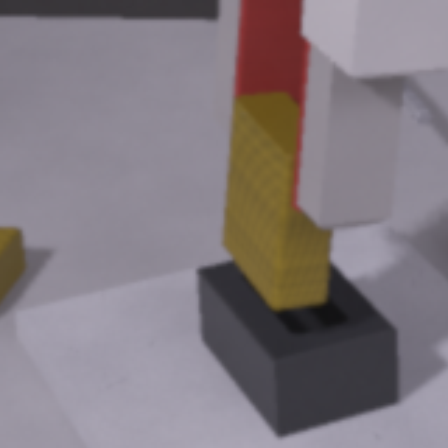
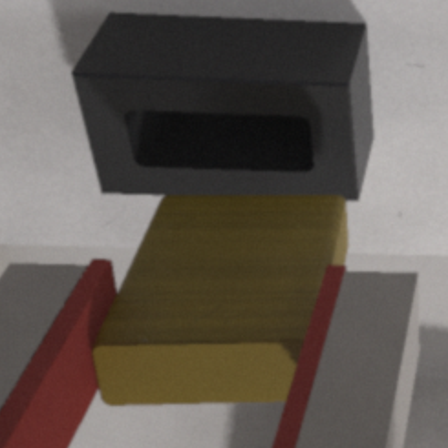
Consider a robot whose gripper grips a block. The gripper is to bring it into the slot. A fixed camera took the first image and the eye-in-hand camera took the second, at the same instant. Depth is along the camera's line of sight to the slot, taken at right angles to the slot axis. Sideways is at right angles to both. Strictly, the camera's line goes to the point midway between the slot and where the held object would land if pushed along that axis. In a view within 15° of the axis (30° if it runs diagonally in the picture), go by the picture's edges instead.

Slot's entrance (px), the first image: [294, 296]
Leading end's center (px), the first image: [273, 272]
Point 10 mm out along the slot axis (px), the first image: [291, 245]
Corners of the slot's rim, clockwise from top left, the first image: [239, 273], [294, 259], [351, 321], [293, 336]
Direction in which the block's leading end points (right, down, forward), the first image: [-0.14, 0.92, 0.36]
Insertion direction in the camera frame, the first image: [-0.01, 0.93, 0.38]
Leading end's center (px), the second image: [256, 222]
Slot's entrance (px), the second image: [221, 141]
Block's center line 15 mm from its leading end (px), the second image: [232, 298]
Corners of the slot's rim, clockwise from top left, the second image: [122, 109], [309, 116], [315, 172], [135, 167]
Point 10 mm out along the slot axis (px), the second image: [200, 191]
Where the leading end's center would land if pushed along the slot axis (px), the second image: [272, 175]
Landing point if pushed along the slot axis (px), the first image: [275, 322]
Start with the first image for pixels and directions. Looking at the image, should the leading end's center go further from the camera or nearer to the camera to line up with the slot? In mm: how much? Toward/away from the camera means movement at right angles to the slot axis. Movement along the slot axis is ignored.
Further, 8 mm
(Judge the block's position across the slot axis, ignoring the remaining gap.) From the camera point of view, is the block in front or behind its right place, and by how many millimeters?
In front, 8 mm
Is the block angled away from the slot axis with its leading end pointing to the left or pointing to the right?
Left
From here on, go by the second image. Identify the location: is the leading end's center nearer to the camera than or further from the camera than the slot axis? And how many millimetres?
Further, 3 mm
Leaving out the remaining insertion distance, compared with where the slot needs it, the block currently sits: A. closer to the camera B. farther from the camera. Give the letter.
B
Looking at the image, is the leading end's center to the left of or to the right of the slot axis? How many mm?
Right, 8 mm
